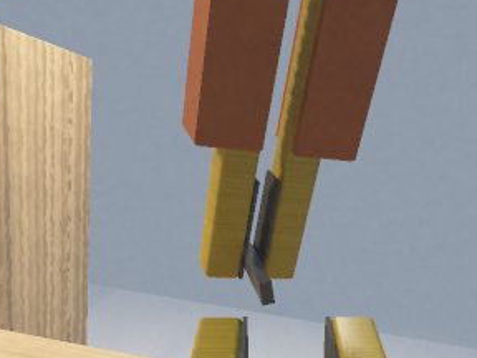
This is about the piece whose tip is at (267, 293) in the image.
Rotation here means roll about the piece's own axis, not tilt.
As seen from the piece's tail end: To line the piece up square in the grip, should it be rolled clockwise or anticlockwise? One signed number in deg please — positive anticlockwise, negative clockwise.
18
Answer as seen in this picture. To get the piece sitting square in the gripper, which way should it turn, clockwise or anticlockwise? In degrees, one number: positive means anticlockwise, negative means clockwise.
-18
